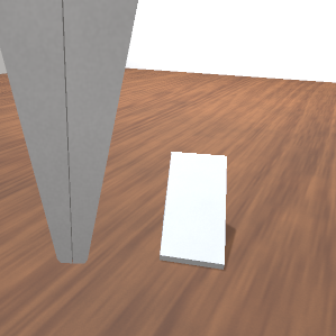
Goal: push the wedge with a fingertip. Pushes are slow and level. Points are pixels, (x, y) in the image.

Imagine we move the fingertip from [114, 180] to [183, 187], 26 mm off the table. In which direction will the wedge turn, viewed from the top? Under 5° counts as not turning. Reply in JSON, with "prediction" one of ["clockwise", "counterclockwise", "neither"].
{"prediction": "neither"}
